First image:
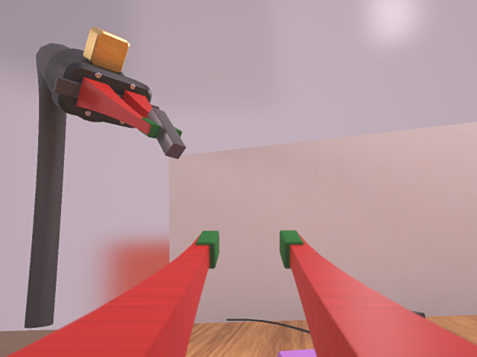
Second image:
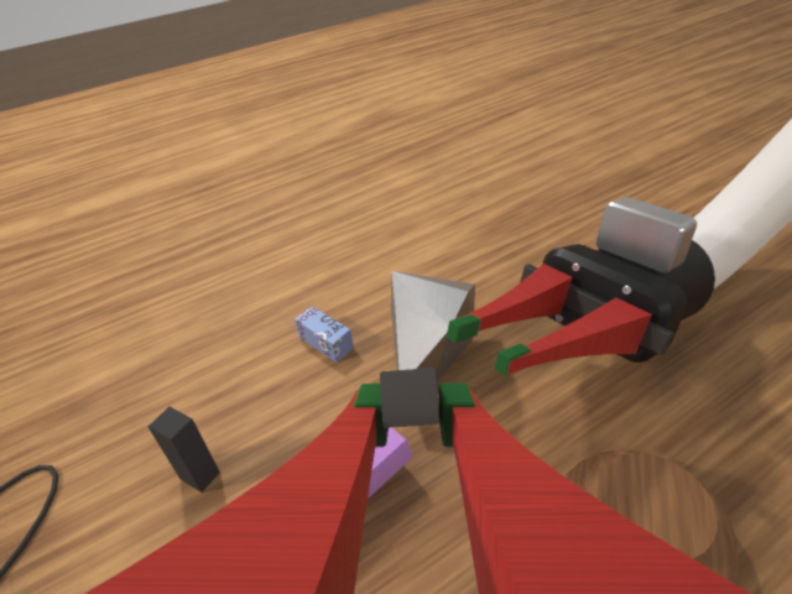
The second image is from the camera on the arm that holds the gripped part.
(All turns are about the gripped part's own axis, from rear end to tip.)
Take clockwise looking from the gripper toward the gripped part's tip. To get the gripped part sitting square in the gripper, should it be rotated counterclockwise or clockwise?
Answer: Clockwise

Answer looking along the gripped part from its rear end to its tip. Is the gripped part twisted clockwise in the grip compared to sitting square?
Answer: No

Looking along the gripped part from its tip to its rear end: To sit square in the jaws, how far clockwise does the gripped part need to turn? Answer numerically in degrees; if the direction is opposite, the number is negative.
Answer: -4
